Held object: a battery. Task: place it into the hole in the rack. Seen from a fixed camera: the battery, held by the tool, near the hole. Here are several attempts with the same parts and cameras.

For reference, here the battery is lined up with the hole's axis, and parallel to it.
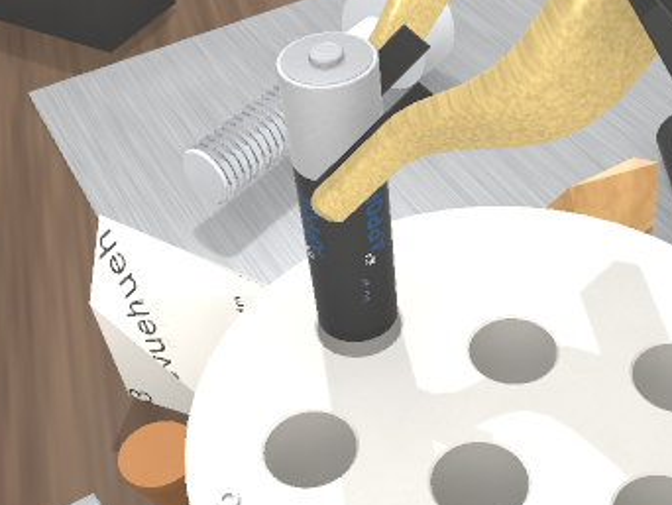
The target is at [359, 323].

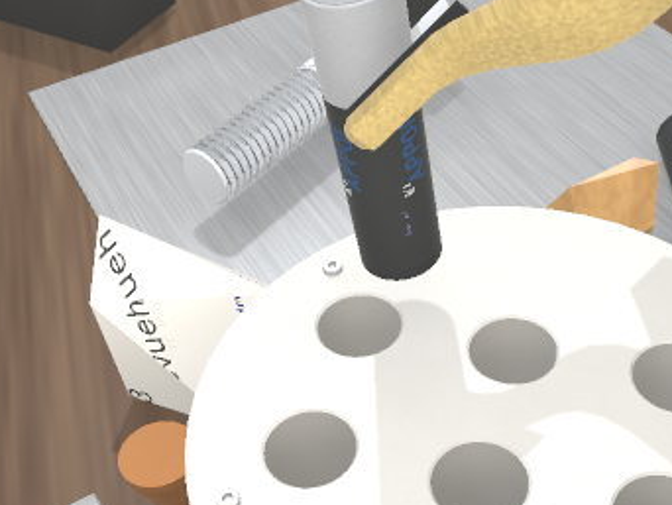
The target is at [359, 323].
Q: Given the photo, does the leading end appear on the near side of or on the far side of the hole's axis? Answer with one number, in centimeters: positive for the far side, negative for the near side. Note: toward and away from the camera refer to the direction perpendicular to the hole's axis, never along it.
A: +0.68
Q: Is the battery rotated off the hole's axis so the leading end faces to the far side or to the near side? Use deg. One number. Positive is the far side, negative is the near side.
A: +1
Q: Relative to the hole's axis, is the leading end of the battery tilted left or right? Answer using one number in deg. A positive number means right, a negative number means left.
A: +5
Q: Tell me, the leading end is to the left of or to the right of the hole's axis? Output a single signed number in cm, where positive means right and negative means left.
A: +1.11
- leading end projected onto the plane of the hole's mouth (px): [404, 298]
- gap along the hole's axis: 1.46 cm

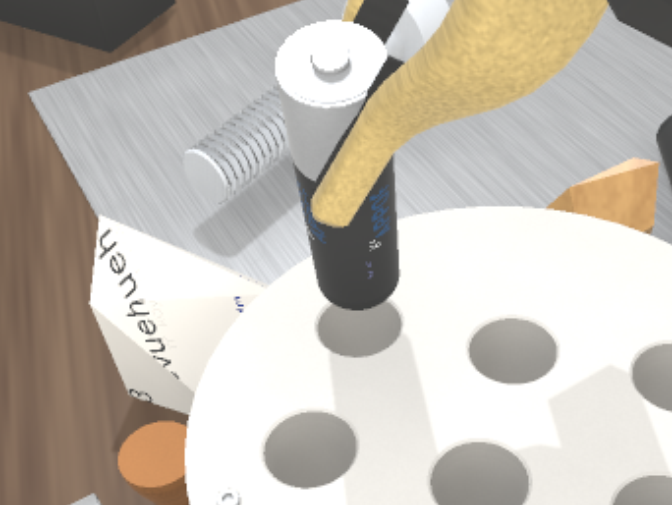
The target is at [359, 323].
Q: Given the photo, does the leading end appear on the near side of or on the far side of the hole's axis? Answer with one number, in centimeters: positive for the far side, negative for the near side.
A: +0.14
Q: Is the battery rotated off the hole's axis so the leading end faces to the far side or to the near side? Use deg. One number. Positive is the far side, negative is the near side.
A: +15
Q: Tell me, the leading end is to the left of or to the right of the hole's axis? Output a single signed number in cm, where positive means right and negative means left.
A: +0.11
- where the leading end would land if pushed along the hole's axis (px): [363, 318]
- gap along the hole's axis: 1.40 cm

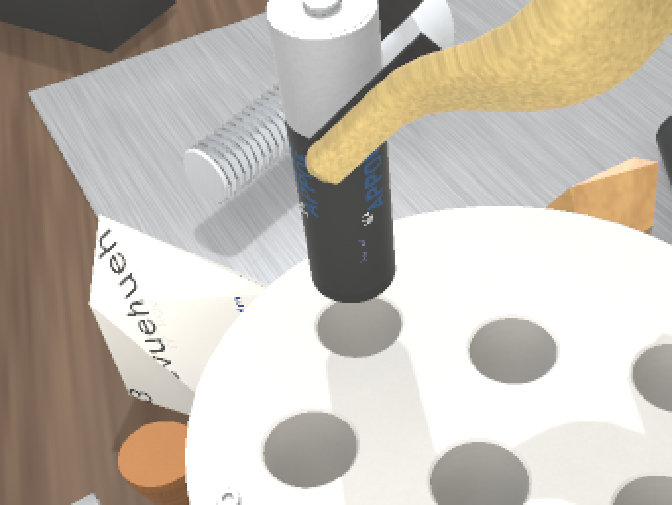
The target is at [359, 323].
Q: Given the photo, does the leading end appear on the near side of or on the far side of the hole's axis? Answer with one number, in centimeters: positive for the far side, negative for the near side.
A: -0.04
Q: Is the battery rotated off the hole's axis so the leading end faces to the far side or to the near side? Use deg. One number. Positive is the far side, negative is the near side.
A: +5
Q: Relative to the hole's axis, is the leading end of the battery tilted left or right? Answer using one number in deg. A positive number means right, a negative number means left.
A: 0
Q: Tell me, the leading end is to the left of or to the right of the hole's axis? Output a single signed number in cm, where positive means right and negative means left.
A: +0.02
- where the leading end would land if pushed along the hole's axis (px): [360, 324]
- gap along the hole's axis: 1.68 cm

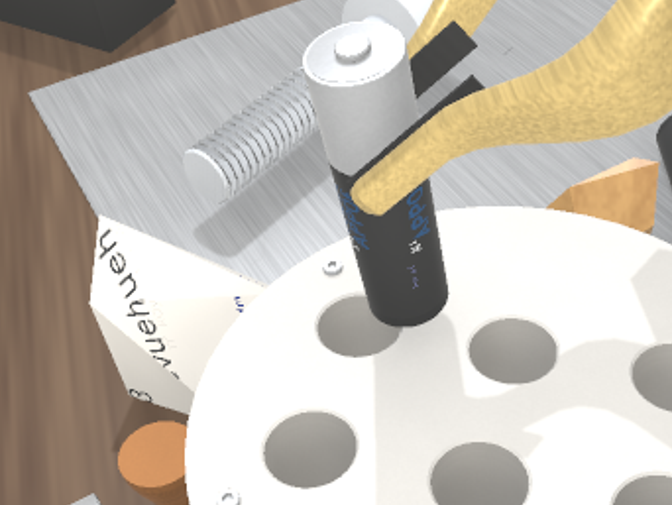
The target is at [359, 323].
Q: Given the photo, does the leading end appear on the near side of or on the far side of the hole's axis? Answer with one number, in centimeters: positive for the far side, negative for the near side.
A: +0.05
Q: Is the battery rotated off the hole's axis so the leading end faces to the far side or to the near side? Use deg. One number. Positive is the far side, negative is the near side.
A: +4
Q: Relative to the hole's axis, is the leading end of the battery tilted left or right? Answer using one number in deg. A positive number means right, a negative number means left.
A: +6
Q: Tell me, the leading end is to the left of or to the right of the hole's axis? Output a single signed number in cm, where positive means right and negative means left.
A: +1.18
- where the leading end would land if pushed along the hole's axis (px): [409, 317]
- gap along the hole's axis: 0.67 cm

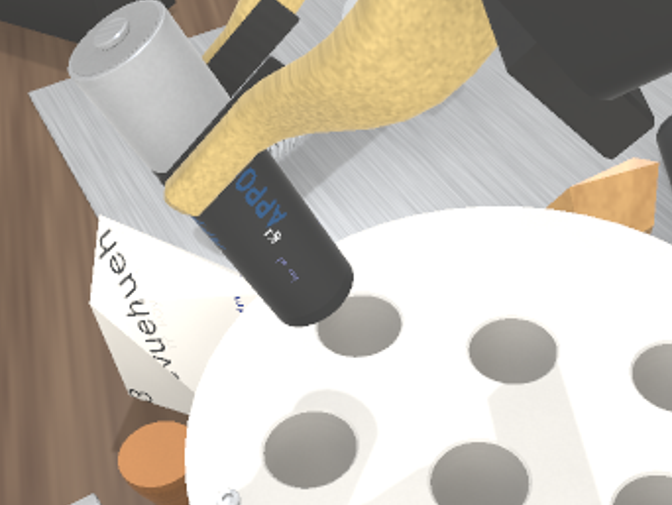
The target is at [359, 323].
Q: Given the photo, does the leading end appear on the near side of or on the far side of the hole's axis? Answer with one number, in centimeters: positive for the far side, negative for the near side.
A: -1.11
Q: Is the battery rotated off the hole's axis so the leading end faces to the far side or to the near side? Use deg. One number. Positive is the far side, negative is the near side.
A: 0
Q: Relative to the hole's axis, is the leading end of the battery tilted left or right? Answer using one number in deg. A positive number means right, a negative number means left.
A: +22
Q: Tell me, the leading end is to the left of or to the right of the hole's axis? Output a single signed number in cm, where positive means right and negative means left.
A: -0.86
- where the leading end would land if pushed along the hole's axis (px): [326, 364]
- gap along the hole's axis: 2.30 cm

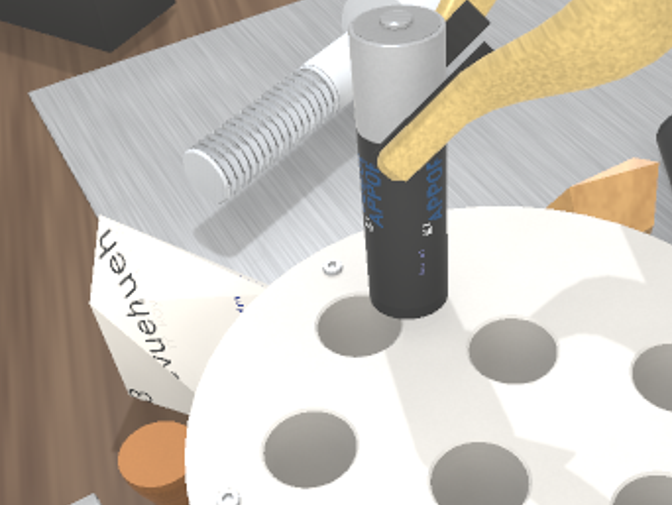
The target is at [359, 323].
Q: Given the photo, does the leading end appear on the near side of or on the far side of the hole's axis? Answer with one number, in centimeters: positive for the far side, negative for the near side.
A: +0.59
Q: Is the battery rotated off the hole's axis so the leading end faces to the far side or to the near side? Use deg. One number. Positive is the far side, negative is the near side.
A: -6
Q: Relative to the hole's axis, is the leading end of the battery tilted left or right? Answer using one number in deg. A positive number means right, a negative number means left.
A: -1
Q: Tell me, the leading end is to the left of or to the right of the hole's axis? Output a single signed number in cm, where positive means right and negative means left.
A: +1.21
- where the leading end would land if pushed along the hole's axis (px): [409, 300]
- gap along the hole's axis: 0.17 cm
